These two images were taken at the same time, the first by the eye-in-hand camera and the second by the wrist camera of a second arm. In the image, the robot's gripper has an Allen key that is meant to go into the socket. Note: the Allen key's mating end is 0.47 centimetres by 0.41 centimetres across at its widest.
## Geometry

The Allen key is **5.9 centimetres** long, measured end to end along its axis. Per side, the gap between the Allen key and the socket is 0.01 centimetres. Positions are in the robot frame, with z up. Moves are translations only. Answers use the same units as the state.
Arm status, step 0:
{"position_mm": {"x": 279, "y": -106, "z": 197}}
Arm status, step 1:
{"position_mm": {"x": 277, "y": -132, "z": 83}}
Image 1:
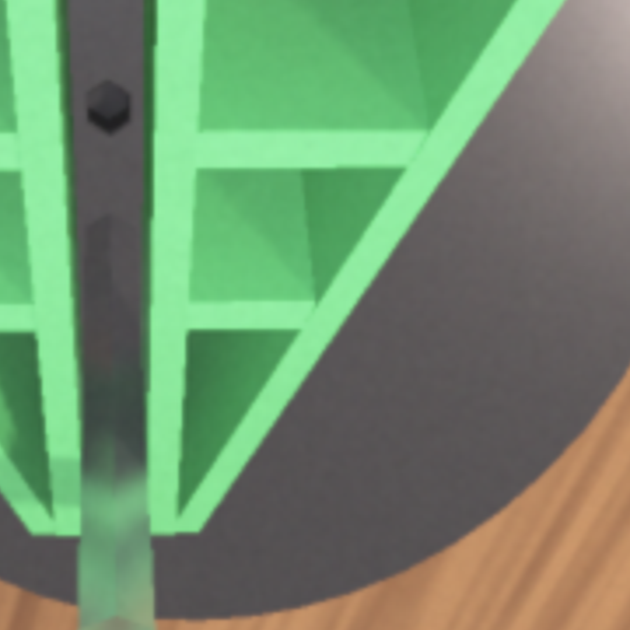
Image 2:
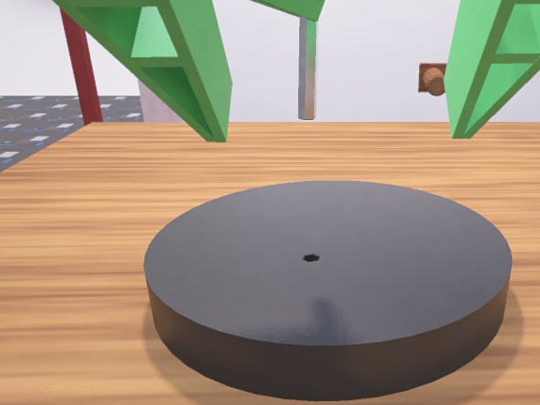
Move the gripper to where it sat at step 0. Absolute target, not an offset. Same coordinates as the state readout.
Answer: {"x": 279, "y": -106, "z": 197}
